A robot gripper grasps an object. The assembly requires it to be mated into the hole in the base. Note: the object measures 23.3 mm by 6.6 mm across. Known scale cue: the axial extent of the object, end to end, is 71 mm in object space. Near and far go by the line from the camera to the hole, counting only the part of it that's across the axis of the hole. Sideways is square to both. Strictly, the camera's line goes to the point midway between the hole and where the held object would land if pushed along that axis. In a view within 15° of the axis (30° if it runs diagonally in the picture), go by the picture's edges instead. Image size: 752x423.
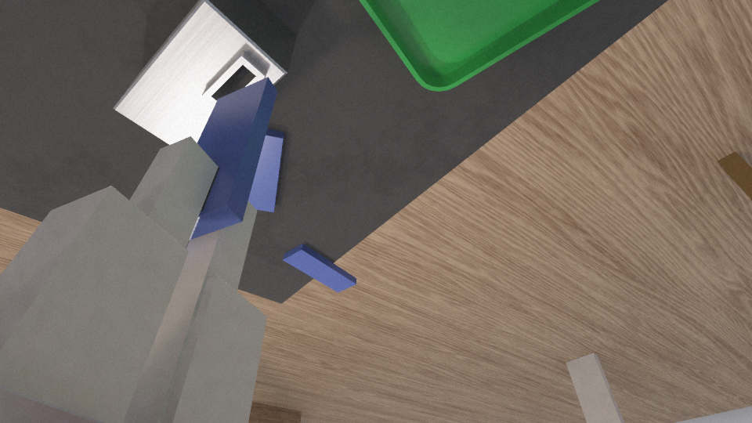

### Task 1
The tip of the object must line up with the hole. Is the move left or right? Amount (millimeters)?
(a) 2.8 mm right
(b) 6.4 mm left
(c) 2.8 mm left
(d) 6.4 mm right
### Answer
b
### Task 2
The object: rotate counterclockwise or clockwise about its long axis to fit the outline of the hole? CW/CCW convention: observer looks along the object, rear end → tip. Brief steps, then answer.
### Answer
Across its tip, its midline runs from (242, 87) to (252, 101)
Matched to the hole, that would run from (240, 89) to (254, 100)
So it's rolled about 17° clockwise
Answer: counterclockwise
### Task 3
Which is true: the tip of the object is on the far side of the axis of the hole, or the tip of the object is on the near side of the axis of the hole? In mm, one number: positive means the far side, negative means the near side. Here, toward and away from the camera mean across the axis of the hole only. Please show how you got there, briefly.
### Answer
Tip at (247, 94), hole at (233, 86)
Gap along the axis ≈ 22.8 mm
Pushed straight in, it lands at (257, 66)
Its miss has a component of 28.7 px to the near side
Scale that way ≈ 1.92 px/mm
Offset = 28.7 / 1.92 = 14.9 mm
Answer: -14.9
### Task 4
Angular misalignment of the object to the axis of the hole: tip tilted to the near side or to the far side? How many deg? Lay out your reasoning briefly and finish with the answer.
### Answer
Tip at (247, 94)
50 mm back along its center line: (217, 176)
If it were straight, that would be at (216, 182)
The difference has a component of 5.9 px to the near side
At about 2.23 px/mm, that's 5.9 / 2.23 = 2.6 mm
Its rear end leans asin(2.6 / 50) = 3° that way, so its tip points to the far side
Answer: far side, 3 degrees
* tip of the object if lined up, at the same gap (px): (220, 115)
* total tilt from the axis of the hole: 3 degrees
